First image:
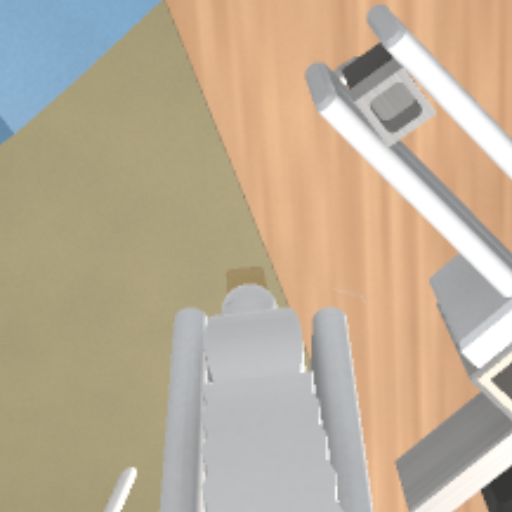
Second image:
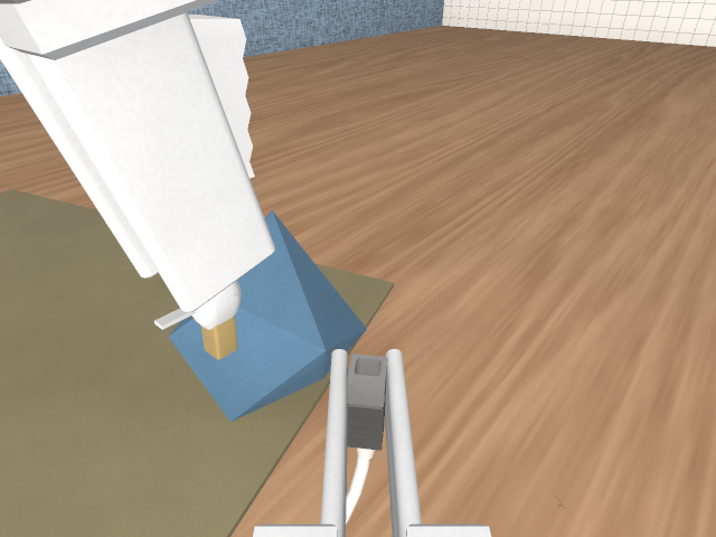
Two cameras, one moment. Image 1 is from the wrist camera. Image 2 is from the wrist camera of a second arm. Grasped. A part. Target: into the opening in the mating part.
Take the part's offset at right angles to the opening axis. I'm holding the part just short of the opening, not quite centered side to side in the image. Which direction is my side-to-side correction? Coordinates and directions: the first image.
Rightward.
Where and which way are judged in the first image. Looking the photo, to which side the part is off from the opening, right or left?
Left
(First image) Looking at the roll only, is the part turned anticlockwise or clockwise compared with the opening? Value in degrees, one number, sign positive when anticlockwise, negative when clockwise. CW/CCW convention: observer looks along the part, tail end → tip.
-31.3
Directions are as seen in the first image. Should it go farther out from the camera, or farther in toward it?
Farther in toward the camera, 20.7 mm.
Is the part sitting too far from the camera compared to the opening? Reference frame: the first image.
Yes
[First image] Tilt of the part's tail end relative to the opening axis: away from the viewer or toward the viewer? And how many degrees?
Away, 0.8°
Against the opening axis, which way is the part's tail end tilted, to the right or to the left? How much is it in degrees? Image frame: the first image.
Right, 3.1°
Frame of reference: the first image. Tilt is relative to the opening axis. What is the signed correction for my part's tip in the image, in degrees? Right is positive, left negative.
3.1°
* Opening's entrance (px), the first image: [395, 107]
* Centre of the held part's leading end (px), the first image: [246, 284]
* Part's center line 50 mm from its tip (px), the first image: [270, 493]
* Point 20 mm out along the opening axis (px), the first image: [417, 145]
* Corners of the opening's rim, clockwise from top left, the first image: [366, 103], [401, 79], [425, 111], [390, 135]
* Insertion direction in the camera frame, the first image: [0.01, -0.25, 0.97]
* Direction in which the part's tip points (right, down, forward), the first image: [-0.04, -0.25, 0.97]
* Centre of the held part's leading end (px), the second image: [221, 349]
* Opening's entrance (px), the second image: [368, 366]
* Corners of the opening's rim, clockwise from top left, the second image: [356, 357], [381, 359], [379, 376], [353, 374]
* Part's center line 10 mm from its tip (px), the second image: [216, 313]
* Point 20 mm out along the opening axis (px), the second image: [369, 296]
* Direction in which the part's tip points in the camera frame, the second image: [-0.05, 0.87, 0.50]
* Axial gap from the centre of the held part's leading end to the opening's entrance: 7.1 mm
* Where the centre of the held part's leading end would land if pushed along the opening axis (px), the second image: [225, 373]
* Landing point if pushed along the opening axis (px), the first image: [246, 265]
